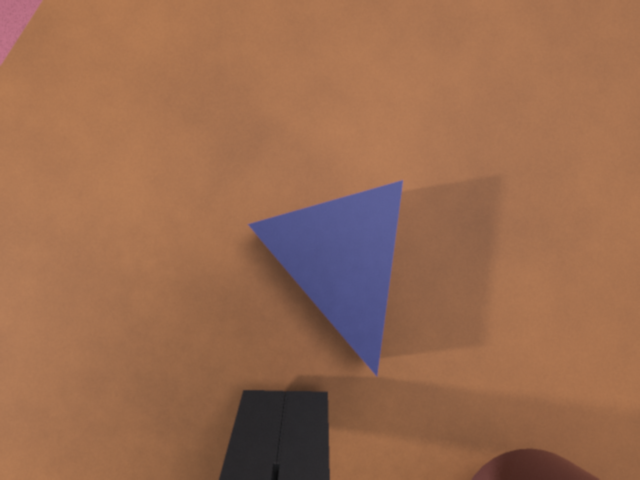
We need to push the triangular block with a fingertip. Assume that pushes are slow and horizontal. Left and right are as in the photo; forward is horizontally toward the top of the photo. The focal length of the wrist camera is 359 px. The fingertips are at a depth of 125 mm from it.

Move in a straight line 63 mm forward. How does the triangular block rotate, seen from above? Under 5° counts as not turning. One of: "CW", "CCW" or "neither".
CW

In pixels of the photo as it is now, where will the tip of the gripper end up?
(286, 228)
